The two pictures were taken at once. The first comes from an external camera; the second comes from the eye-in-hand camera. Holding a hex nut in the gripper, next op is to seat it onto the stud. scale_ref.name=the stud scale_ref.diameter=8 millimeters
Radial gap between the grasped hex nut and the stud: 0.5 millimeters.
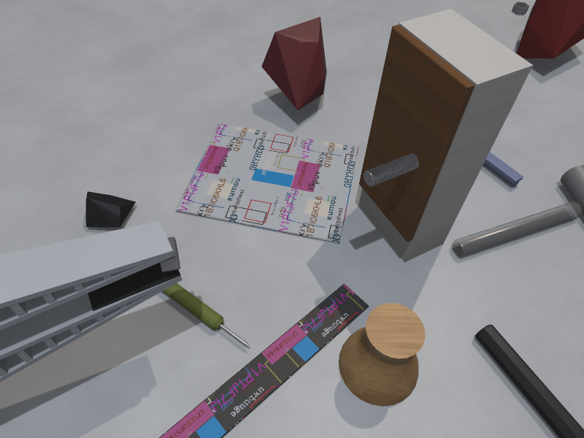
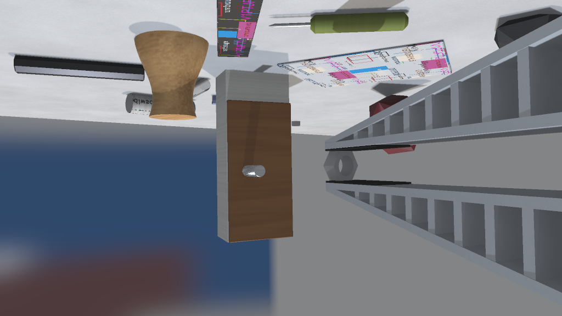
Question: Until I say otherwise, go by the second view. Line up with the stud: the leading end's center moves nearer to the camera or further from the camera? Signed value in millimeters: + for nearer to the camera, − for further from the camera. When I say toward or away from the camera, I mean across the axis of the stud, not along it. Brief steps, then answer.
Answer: The second view: leading end at [335, 165], stud at [260, 171]
The first view: leading end at [177, 253], stud at [368, 178]
Let g be the gap along the axis, d the offset away from the second view's camera, and s the offset downward in the second view
s ≈ -2.8 mm
In the second view it looks 33.4 mm out along the axis: 0.35 g + 0.94 d + 0.01 s = 33.4
In the first view it looks 81.6 mm out along the axis: 0.88 g + 0.27 d - 0.39 s = 81.6
Solving: g = 91.0 mm, d = 1.7 mm
Answer: 1.7
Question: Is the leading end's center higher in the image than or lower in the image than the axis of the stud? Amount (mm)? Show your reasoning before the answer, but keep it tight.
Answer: Leading end at [335, 165], stud at [260, 171]
Gap along the axis ≈ 91.1 mm
Pushed straight on, it lands at [263, 166]
Its miss has a component of 4.2 px toward the top of the picture
Scale that way ≈ 1.53 px/mm
Offset = 4.2 / 1.53 = 2.7 mm
Answer: Higher, 2.7 mm
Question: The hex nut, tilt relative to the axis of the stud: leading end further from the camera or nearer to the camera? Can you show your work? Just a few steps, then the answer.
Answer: If it were straight, the hex nut would be seen about 31° from end-on
It's seen about 44° from end-on
Its back end leans 44 - 31 = 13° further from the camera, so its leading end points nearer to the camera
Answer: Nearer
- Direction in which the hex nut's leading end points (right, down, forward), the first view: [0.97, -0.17, 0.20]
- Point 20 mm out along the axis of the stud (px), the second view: [271, 171]
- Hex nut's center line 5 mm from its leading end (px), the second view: [343, 165]
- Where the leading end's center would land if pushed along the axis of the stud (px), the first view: [364, 179]
